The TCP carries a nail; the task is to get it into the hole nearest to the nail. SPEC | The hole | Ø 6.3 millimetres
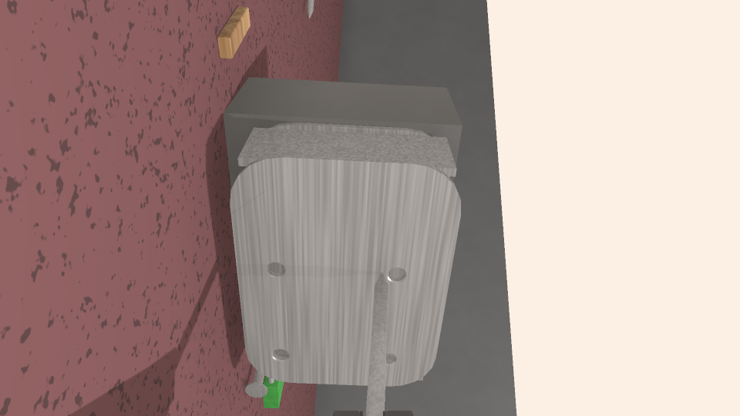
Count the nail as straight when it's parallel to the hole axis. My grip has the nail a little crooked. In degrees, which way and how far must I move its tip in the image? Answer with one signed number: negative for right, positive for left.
3°

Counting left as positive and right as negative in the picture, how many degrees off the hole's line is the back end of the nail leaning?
3°

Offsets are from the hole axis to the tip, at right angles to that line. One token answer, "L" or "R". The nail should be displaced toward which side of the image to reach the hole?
R

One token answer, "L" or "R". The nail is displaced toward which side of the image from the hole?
L

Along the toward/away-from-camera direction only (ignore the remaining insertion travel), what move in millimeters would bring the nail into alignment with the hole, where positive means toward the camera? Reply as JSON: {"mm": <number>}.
{"mm": -1}

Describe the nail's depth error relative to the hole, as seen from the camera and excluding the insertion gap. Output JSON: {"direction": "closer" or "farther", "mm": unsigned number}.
{"direction": "closer", "mm": 1}

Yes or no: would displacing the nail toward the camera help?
No
